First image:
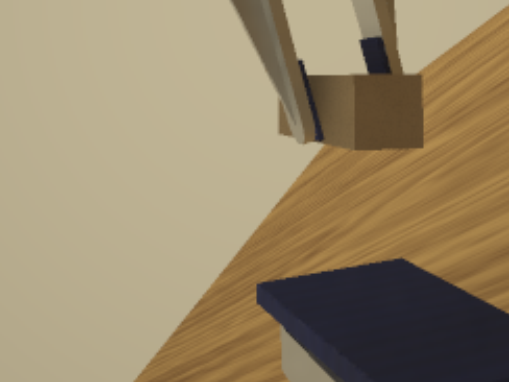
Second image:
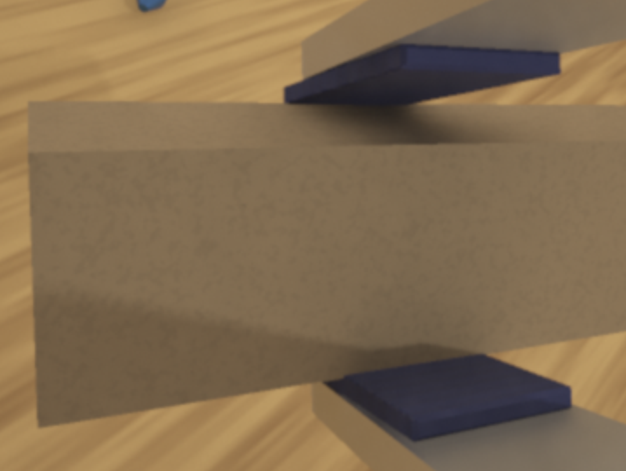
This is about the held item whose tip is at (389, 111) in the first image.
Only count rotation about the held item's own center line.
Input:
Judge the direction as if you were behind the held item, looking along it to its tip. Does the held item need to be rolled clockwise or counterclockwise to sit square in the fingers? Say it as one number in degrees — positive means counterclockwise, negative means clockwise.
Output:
-16

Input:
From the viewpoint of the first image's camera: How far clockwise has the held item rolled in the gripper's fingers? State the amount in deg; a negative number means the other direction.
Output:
16

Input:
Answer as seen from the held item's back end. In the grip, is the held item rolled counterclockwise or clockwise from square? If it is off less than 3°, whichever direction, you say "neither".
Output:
counterclockwise

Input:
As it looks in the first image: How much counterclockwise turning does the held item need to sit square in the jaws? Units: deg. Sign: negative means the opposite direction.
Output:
16
